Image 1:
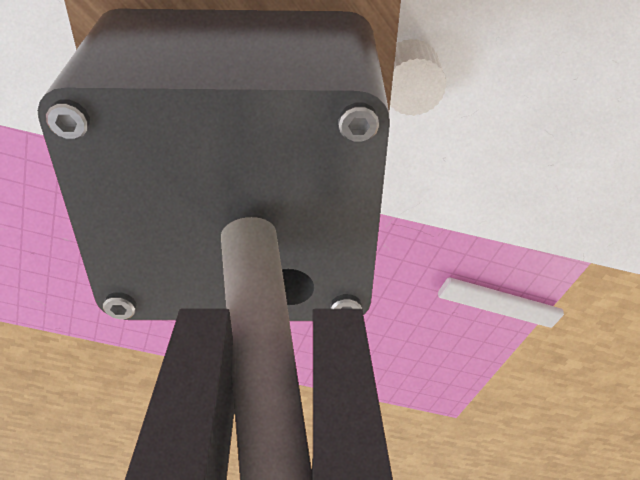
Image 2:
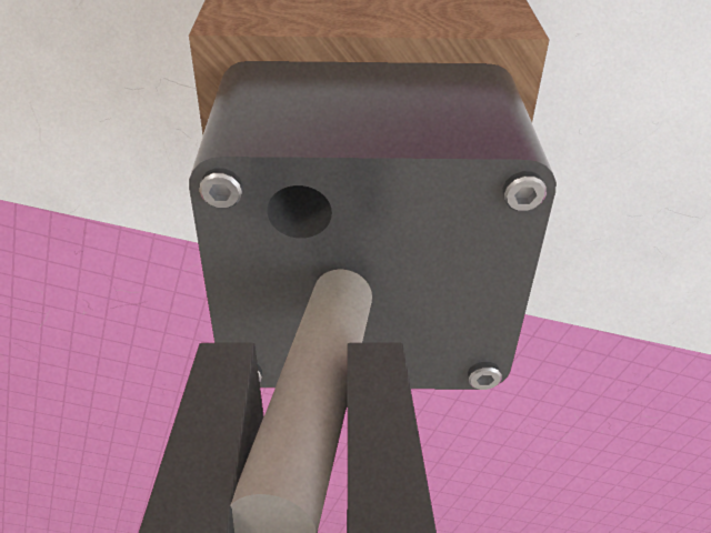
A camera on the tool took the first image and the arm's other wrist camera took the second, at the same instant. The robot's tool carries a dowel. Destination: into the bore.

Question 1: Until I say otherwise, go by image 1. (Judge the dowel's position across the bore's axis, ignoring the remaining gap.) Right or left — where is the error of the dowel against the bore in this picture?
Left
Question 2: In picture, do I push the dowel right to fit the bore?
Yes
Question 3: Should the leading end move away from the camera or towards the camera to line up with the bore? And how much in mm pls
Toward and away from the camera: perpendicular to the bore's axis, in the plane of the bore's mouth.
away, 15.7 mm
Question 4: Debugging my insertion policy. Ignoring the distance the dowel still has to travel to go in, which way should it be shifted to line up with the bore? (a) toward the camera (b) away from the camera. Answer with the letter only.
b
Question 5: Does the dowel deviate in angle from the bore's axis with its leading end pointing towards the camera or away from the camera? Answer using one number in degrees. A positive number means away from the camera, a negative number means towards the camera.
-11
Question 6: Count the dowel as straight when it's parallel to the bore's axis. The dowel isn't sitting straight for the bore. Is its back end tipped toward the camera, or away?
Away
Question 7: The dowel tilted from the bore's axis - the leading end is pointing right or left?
left
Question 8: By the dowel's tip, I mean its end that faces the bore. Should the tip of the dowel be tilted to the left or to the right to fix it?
The tip should be tilted to the right.
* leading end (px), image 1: [248, 235]
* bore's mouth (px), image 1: [288, 287]
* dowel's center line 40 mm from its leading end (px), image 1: [271, 436]
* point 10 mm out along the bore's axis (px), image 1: [287, 322]
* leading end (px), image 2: [342, 295]
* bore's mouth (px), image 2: [299, 212]
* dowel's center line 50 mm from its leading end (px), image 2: [275, 510]
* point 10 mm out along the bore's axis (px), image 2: [296, 249]
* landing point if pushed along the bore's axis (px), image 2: [342, 285]
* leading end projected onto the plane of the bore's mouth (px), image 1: [249, 227]
